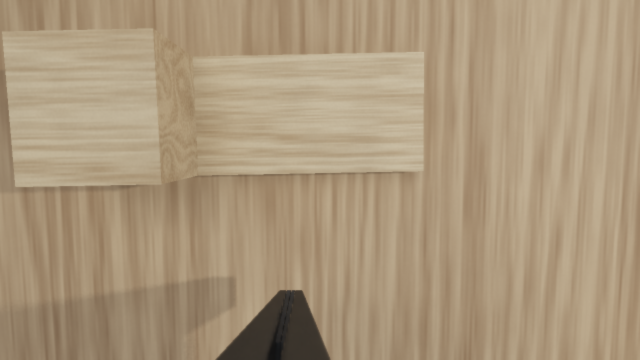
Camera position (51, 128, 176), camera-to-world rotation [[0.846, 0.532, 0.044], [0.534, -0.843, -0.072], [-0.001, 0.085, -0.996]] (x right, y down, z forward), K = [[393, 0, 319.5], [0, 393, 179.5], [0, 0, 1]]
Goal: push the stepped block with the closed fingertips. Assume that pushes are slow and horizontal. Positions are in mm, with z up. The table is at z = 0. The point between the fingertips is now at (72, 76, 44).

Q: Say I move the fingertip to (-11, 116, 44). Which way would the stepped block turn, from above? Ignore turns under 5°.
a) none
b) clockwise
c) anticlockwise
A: a

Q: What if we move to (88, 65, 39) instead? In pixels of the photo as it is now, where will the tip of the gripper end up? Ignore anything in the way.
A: (313, 350)

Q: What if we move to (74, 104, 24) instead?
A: (338, 230)
